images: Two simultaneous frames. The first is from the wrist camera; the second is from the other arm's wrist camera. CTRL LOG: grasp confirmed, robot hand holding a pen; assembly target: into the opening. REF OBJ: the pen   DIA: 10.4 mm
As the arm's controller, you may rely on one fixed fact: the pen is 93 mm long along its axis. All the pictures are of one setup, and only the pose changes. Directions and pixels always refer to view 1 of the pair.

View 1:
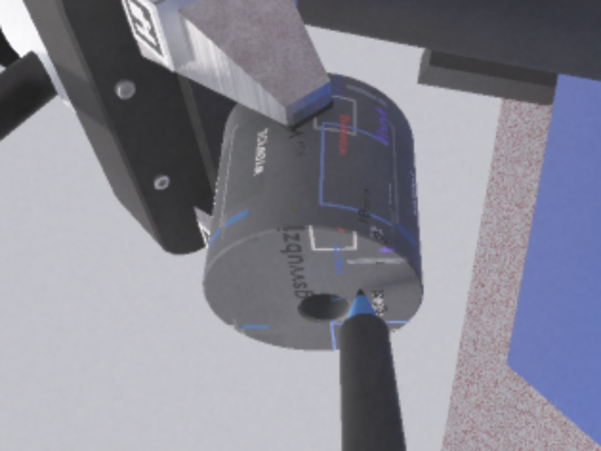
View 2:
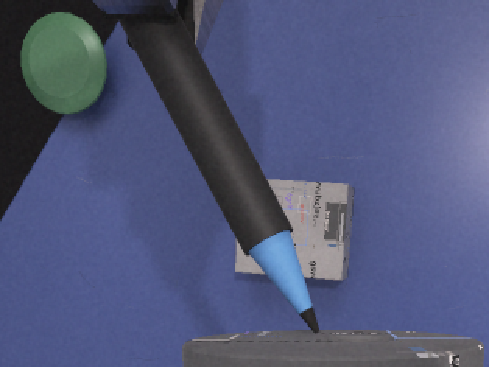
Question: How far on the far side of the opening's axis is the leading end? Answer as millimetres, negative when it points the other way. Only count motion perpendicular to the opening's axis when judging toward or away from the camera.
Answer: -8
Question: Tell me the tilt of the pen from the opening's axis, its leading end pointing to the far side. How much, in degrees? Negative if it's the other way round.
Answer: +28
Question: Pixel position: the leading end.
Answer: [360, 290]
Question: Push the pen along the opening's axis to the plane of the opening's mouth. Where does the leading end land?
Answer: [360, 289]

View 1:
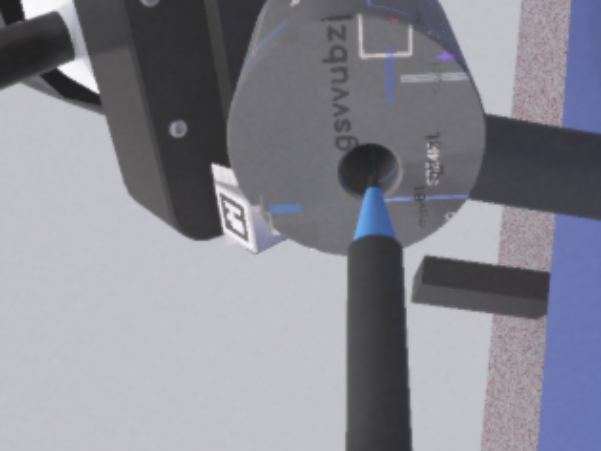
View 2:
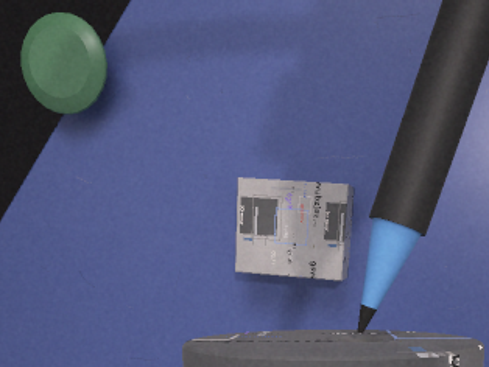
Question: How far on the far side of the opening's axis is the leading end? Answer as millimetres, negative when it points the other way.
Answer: 0
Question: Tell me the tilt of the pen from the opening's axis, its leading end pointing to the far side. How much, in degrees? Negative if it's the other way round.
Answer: -19
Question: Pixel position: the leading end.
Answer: [373, 174]
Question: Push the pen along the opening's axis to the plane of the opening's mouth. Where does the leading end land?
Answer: [373, 171]

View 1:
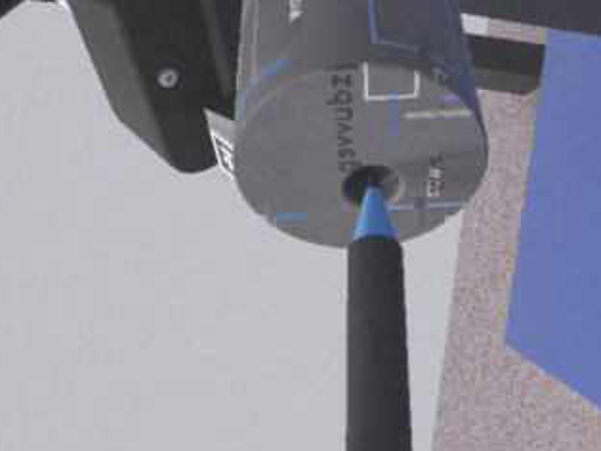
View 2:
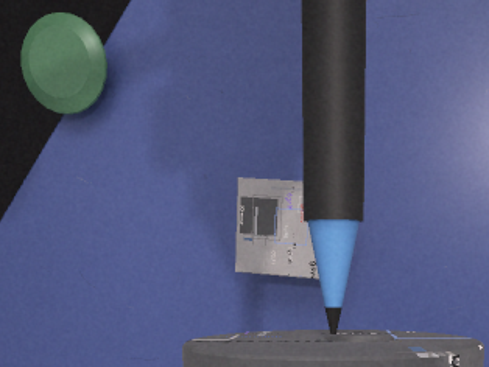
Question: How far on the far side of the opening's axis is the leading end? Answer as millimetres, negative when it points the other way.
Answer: -5
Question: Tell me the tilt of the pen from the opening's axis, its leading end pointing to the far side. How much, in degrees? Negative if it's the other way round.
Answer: 0
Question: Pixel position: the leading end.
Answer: [373, 174]
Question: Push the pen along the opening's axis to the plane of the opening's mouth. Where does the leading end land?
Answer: [373, 170]
